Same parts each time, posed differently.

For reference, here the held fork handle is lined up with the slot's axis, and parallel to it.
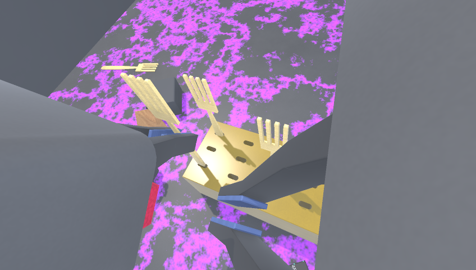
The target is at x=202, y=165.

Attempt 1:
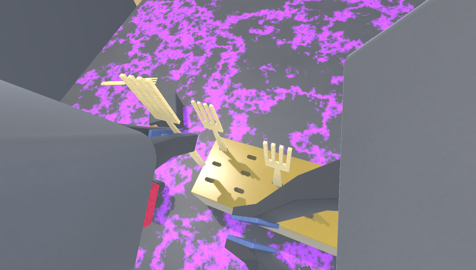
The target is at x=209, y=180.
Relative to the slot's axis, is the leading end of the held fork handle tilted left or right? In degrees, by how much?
0°
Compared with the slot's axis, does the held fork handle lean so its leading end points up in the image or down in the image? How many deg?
0°
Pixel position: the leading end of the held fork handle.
x=202, y=164
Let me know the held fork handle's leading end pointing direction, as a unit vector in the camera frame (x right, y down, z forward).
[0.16, 0.50, 0.85]

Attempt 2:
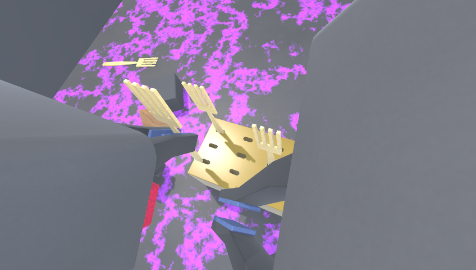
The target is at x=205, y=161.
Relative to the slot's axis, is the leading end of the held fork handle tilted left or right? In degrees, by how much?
left, 5°
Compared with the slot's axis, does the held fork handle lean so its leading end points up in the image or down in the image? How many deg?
0°
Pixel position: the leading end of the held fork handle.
x=199, y=161
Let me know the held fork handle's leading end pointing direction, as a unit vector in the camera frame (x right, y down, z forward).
[0.10, 0.43, 0.90]

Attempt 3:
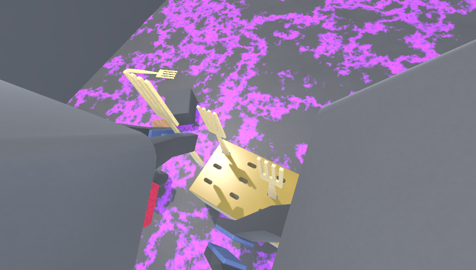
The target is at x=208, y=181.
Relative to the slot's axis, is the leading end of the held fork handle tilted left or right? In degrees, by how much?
0°
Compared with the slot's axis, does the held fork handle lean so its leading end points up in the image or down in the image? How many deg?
0°
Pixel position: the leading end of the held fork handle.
x=202, y=165
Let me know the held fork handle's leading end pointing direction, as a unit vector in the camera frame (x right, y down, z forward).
[0.15, 0.51, 0.85]
